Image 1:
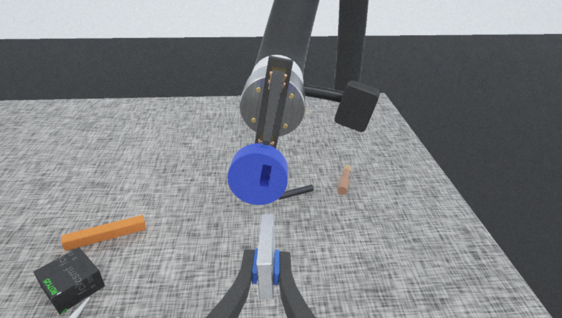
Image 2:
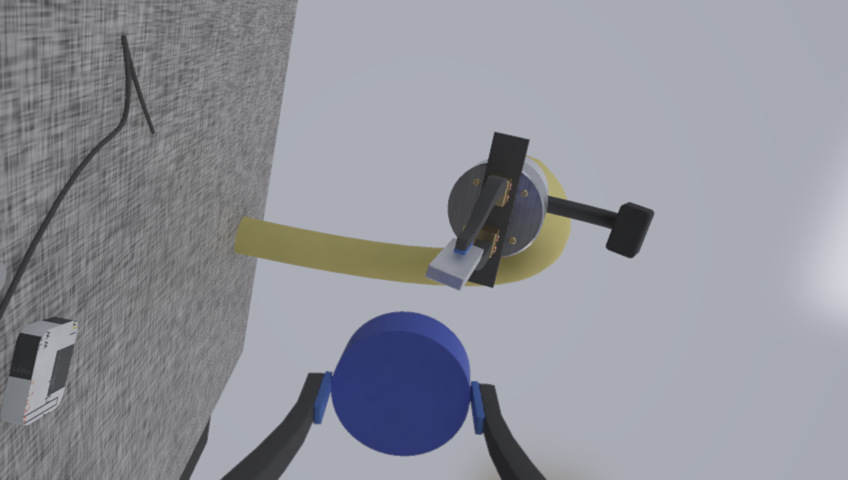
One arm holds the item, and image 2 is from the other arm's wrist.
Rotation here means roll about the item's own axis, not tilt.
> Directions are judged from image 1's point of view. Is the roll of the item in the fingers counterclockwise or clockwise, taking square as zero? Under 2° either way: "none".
Counterclockwise
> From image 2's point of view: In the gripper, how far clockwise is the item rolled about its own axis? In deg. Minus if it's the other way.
+7
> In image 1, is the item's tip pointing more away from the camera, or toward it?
Away
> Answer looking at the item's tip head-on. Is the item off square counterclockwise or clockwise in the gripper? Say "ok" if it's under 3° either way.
Clockwise
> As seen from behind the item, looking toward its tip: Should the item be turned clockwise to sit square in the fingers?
Yes
